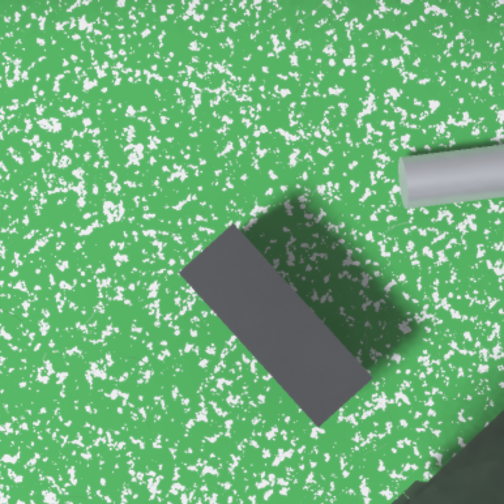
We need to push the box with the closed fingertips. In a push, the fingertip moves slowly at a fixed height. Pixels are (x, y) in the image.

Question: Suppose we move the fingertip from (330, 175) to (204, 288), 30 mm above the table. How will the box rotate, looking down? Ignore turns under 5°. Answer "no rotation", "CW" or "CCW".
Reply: CCW
